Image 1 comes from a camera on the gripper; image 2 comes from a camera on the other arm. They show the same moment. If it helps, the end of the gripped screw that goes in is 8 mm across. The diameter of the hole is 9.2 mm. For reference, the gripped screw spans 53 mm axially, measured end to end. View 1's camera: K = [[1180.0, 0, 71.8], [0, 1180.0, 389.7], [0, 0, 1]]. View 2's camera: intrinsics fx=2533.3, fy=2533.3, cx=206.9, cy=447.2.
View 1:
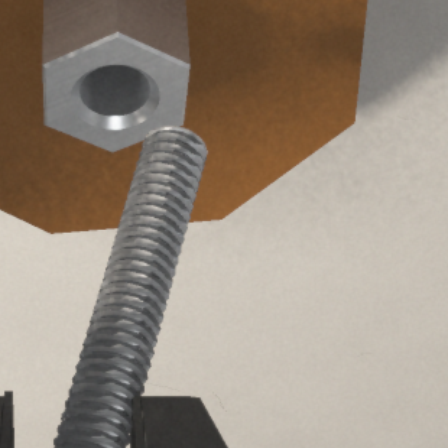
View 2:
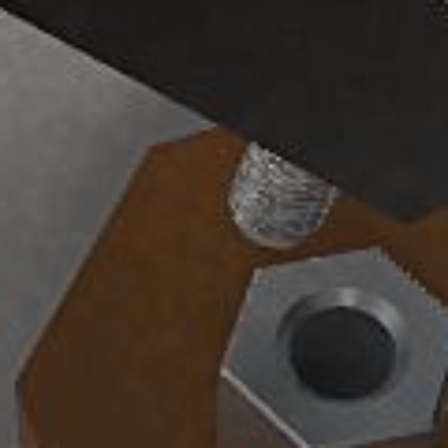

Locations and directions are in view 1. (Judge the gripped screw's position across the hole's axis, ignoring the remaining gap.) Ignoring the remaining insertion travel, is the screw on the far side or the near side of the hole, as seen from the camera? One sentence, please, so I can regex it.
It is on the near side.

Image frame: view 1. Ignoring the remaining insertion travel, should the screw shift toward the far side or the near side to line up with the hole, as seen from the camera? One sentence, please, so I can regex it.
It should shift toward the far side.

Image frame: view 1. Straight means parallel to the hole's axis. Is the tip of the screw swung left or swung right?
It's swung right.

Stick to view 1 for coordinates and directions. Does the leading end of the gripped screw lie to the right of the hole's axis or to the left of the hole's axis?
Right

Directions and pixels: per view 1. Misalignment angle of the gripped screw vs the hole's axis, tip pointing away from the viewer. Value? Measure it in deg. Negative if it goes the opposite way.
-2.9

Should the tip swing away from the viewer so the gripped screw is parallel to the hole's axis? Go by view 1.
Yes
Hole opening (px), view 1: [115, 98]
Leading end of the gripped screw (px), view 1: [176, 145]
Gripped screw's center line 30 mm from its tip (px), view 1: [115, 358]
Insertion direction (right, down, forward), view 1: [0.00, -0.86, 0.51]
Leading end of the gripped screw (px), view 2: [276, 204]
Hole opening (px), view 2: [343, 345]
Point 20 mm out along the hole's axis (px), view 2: [361, 211]
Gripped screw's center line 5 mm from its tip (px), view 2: [287, 182]
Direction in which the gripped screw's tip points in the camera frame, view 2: [-0.15, 0.26, 0.96]
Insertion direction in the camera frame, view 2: [-0.02, 0.48, 0.88]
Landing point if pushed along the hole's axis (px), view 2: [269, 286]
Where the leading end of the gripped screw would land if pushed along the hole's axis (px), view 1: [171, 71]

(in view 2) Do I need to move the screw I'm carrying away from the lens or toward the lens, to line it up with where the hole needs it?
I need to move it toward the lens.

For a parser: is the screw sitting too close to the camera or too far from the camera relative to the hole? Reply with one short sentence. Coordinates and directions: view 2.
It is too far from the camera.

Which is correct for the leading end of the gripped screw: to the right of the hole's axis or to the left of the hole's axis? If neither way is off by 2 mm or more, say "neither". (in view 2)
Left
